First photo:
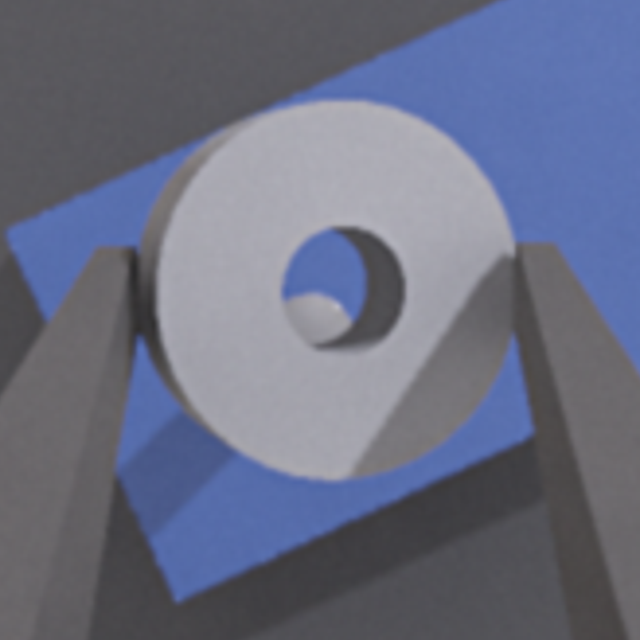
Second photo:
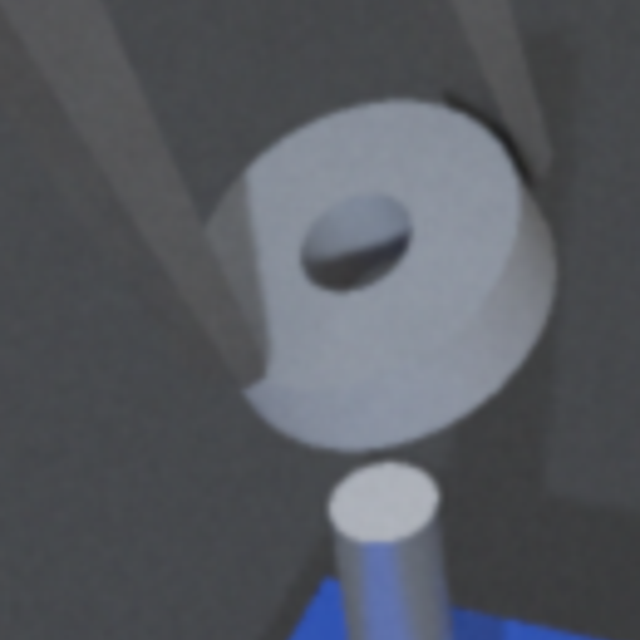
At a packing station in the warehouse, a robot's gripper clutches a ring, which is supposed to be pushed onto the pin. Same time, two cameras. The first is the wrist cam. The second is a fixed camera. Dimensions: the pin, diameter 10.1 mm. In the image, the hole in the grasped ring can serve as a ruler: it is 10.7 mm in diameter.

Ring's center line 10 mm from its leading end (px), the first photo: (342, 290)
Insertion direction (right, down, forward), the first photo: [-0.01, 0.00, 1.00]
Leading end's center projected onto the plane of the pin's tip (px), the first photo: (311, 286)

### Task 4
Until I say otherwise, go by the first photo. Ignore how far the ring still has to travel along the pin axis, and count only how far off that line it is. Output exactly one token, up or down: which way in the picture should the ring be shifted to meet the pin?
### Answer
down
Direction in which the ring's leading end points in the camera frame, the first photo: [-0.30, -0.05, 0.95]
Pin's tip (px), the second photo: (383, 502)
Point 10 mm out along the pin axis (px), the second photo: (374, 429)
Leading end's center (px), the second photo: (395, 306)
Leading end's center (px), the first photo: (308, 284)

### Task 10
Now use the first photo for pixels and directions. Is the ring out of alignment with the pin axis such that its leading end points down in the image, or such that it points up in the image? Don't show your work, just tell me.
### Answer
Up

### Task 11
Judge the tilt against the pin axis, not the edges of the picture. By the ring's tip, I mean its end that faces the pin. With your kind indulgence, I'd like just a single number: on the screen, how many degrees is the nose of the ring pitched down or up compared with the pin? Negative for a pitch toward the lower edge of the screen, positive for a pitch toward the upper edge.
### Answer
+3.0°
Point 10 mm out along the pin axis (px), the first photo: (308, 345)
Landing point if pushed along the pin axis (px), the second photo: (423, 535)

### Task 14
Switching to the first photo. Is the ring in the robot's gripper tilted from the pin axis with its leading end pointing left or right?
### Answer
Left

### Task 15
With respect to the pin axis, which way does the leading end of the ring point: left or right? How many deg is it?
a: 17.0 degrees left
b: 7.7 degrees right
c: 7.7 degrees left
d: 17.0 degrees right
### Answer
a
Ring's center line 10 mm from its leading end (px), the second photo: (358, 246)
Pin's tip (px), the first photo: (309, 342)

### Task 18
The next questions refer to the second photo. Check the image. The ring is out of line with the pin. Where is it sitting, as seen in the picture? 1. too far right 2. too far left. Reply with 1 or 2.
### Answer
1

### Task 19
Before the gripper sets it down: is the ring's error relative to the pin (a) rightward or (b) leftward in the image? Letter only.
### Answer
a
